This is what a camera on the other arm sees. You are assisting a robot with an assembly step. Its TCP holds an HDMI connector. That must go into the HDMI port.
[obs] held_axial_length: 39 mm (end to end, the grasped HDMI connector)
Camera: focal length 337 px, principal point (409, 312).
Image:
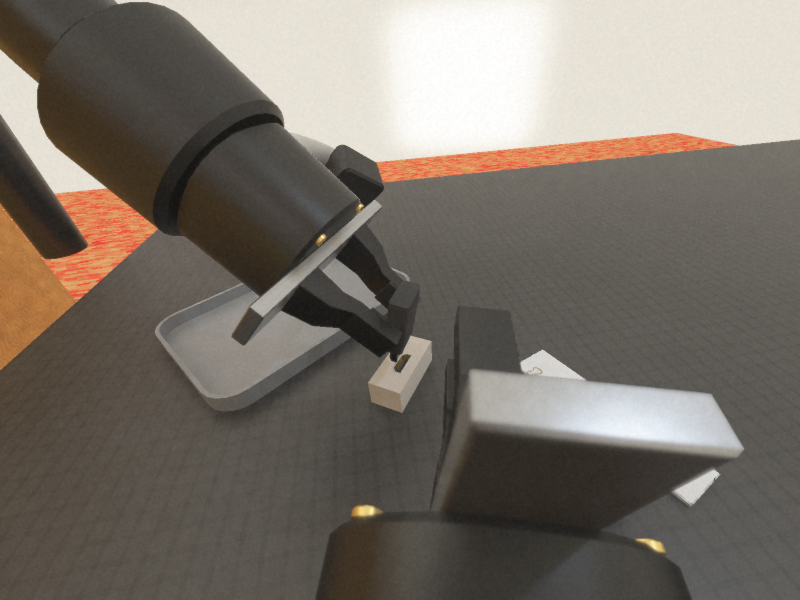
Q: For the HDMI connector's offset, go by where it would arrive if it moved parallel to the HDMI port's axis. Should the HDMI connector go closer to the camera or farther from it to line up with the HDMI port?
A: Farther
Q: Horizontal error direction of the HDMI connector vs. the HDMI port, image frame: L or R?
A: L
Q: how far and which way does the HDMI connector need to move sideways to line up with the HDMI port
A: 2 mm right
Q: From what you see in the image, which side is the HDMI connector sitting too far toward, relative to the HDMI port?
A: The left
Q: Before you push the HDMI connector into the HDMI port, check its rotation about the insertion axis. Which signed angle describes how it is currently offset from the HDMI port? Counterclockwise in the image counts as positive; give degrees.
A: +7°
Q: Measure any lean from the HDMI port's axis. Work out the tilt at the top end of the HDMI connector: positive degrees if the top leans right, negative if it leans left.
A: +10°
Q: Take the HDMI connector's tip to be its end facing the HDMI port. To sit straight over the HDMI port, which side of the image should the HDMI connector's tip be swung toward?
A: Right
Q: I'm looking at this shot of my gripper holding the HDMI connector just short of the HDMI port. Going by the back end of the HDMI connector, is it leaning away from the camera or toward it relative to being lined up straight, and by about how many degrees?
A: Toward the camera, 5°
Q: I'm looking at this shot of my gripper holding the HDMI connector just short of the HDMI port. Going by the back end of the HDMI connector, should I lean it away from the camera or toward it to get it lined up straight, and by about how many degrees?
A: Away from the camera, 5°
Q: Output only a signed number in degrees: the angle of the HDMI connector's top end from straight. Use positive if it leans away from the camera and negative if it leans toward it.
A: -5
